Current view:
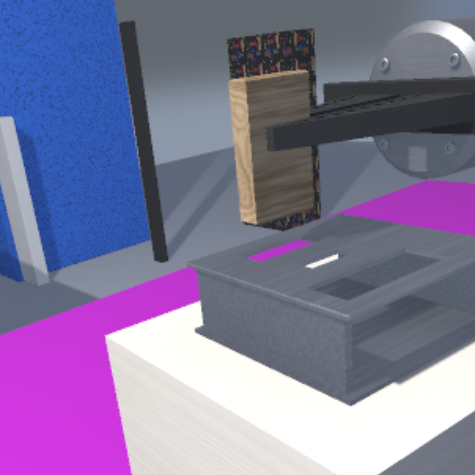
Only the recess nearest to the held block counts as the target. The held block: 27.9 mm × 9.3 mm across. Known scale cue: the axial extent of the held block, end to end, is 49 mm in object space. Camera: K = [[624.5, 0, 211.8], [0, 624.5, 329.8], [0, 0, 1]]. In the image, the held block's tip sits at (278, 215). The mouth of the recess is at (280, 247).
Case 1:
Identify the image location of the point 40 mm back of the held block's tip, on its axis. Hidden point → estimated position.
(270, 102)

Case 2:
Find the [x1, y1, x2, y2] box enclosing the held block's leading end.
[244, 207, 311, 225]

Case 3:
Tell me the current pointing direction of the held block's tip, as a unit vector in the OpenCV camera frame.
[0.11, 0.91, 0.40]

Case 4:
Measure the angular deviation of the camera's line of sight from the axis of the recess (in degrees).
73°

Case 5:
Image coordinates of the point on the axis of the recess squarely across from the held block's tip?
(278, 216)

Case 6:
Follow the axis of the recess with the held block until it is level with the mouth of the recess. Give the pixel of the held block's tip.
(280, 247)
